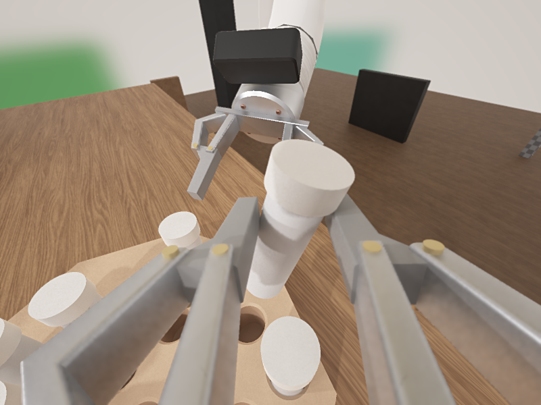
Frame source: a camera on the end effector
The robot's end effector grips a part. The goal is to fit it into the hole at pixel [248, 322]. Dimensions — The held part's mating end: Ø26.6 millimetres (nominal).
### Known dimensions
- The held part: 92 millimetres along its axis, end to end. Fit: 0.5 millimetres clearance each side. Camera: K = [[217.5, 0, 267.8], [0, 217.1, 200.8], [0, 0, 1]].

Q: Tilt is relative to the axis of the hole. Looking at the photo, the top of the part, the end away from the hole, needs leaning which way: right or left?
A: left
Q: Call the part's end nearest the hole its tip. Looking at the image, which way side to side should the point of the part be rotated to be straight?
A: Right
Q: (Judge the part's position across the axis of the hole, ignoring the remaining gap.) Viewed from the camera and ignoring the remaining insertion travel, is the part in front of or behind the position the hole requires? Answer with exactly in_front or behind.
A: behind
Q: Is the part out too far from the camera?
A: Yes
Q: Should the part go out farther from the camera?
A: No
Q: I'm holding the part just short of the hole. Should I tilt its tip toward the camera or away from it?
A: Toward the camera.
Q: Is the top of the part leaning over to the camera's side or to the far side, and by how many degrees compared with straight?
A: To the camera's side, 5 degrees.
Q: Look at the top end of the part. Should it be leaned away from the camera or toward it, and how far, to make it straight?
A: Away from the camera, 5 degrees
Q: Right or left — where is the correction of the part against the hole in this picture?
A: Left
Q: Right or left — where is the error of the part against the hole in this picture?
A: Right
